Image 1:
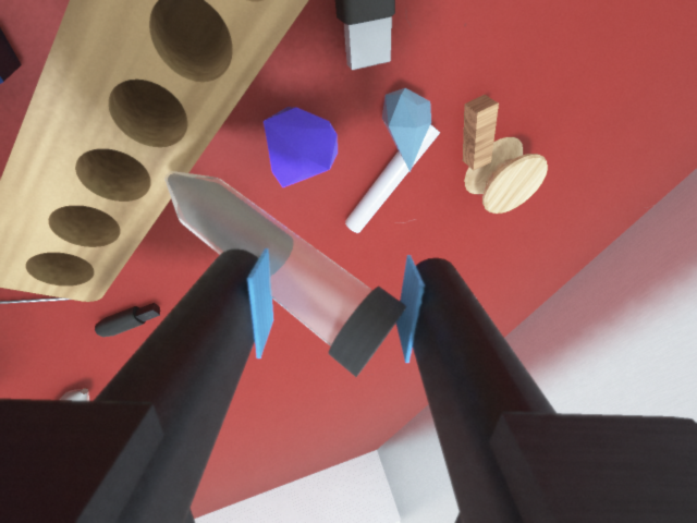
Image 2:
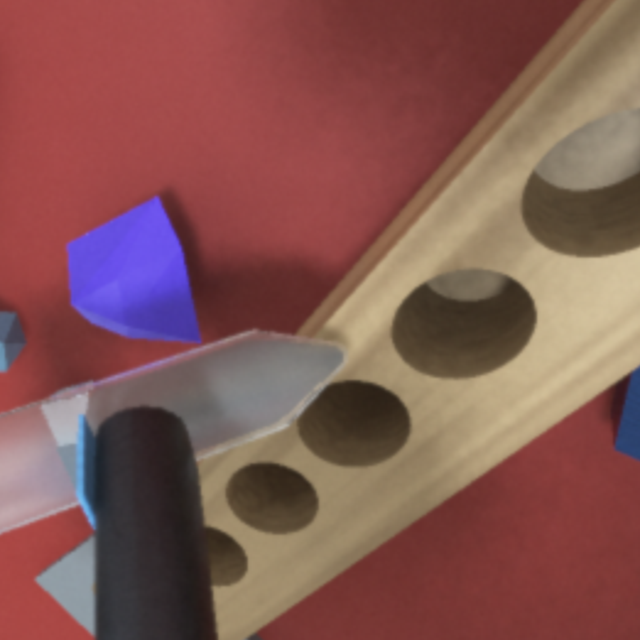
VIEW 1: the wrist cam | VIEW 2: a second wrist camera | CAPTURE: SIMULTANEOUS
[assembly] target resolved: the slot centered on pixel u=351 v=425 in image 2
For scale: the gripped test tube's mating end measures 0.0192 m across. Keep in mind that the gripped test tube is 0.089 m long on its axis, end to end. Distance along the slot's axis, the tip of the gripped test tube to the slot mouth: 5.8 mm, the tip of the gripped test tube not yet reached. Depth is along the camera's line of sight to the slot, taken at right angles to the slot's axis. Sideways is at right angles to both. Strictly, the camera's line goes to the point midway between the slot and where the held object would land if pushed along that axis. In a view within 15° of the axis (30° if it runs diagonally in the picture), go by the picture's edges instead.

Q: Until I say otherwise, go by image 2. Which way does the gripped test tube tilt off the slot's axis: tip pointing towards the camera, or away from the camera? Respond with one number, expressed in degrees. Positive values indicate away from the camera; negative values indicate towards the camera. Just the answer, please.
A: -8

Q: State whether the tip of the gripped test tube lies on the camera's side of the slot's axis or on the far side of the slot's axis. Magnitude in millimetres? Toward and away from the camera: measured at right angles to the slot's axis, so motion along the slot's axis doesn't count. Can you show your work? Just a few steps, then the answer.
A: Image 2: tip at (337, 354), slot at (351, 425)
Image 1: tip at (171, 177), slot at (150, 116)
Let g be the gap along the axis, d the offset away from image 2's camera, and s the offset to the right in image 2
s ≈ -7.3 mm
In image 2 it looks -12.0 mm out along the axis: 0.5 g + 0.87 d + 0.04 s = -12.0
In image 1 it looks 16.9 mm out along the axis: 0.42 g - 0.9 d + 0.09 s = 16.9
Solving: g = 5.8 mm, d = -16.8 mm
Answer: 16.8 mm to the camera's side

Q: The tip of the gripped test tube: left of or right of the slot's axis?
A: Left

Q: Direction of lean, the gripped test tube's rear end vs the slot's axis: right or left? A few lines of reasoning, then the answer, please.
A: Tip at (337, 354)
50 mm back along its center line: (106, 436)
If it were straight, that would be at (266, 499)
The difference has a component of 181.4 px left
At about 6.45 px/mm, that's 181.4 / 6.45 = 28.1 mm
Its rear end leans asin(28.1 / 50) = 34° that way, so its tip points right
Answer: Left
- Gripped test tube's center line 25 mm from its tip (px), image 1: (220, 215)
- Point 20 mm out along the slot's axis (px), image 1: (144, 147)
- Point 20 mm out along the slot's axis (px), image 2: (331, 476)
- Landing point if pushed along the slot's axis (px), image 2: (343, 342)
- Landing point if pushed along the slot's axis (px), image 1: (172, 168)

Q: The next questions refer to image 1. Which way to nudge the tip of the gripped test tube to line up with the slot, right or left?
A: Left

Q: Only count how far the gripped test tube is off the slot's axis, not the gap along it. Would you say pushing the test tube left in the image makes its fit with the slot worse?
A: No

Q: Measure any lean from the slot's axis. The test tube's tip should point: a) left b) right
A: b

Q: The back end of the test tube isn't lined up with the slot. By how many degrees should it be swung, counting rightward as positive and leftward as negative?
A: -34°
